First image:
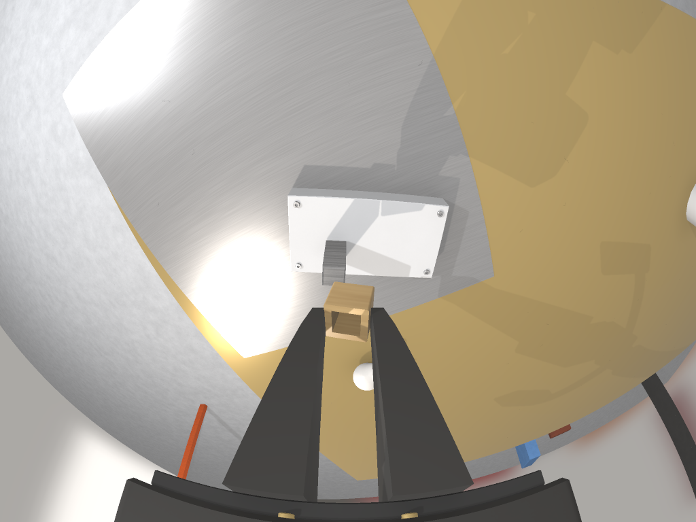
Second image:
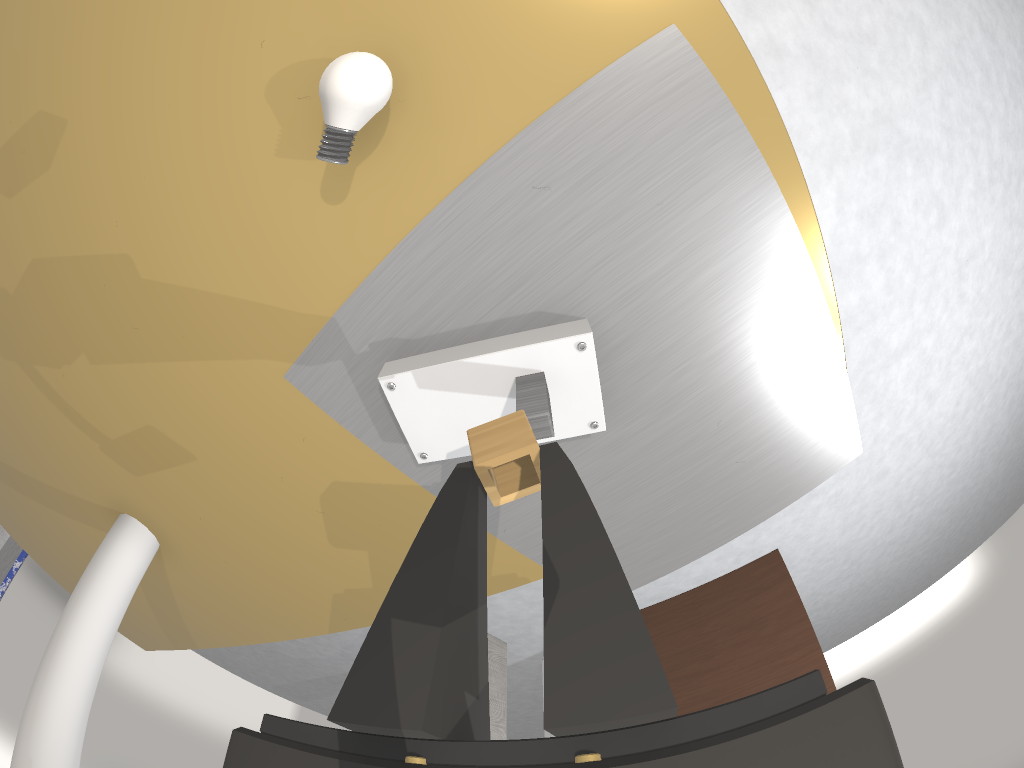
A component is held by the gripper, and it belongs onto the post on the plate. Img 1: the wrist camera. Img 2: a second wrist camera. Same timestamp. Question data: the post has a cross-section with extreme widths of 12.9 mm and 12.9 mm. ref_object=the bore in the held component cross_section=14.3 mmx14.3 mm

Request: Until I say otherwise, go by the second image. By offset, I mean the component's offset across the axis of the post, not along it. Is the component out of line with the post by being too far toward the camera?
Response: Yes
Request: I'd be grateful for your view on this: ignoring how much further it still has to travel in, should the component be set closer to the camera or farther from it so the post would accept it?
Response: farther
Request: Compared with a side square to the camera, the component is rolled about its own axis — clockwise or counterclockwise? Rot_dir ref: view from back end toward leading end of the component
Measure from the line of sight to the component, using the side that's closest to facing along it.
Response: counterclockwise
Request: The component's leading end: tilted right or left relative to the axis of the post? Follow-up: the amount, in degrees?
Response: 12° left
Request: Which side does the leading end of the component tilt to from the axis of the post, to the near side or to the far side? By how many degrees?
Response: 2° to the far side
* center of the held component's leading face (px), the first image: (353, 299)
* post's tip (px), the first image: (333, 277)
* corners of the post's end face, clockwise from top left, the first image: (323, 268), (344, 269), (343, 285), (323, 284)
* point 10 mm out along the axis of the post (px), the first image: (332, 288)
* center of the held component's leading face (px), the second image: (503, 441)
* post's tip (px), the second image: (535, 428)
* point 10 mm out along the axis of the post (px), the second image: (537, 445)
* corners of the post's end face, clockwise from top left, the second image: (518, 420), (547, 415), (552, 436), (525, 441)
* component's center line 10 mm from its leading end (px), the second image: (509, 458)
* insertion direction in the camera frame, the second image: [0.00, -0.54, 0.84]
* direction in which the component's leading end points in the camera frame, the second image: [-0.21, -0.50, 0.84]
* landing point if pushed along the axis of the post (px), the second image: (504, 422)
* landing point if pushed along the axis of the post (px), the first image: (353, 286)
